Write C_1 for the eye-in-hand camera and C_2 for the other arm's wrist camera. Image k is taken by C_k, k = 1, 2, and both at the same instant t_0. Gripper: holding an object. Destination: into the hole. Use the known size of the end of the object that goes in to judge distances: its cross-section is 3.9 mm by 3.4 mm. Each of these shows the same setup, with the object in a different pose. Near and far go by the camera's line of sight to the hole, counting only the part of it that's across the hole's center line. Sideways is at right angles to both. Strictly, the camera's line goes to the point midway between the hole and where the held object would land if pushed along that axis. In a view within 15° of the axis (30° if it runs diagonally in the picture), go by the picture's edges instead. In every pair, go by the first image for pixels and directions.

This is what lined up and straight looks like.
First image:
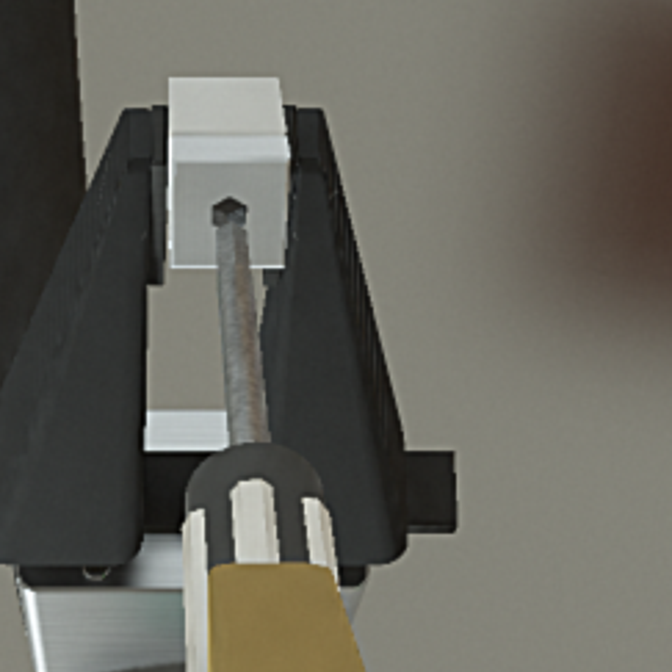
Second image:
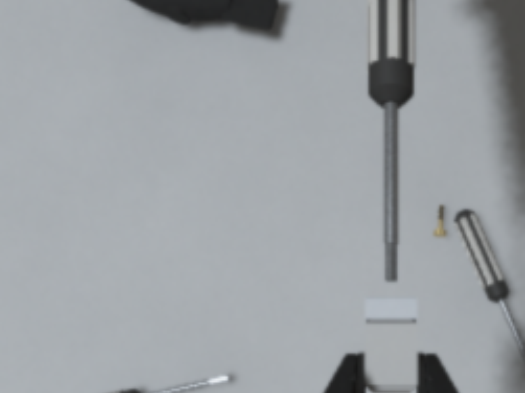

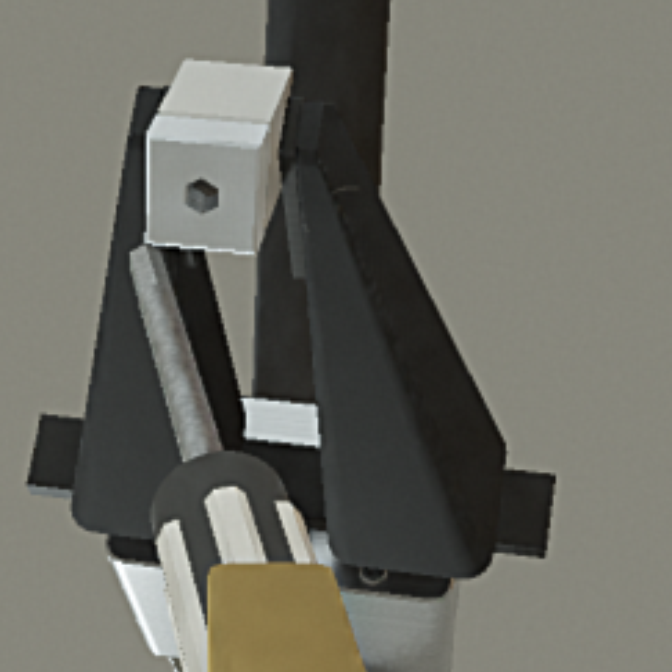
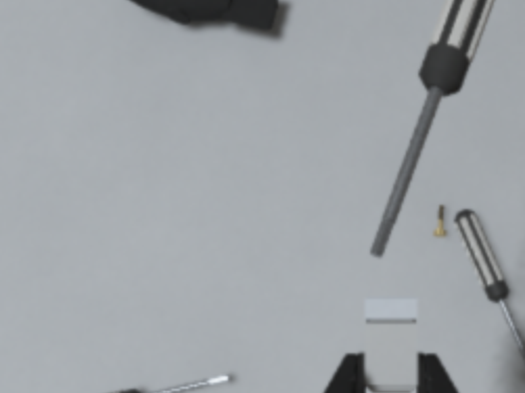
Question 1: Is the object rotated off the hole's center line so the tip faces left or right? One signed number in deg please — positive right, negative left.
-18
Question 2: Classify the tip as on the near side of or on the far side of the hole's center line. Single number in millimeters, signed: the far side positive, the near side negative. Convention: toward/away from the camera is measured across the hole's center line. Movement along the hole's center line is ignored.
3.8
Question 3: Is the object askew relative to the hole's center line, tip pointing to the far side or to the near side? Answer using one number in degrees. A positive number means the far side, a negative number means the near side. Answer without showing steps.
9
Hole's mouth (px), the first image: (201, 196)
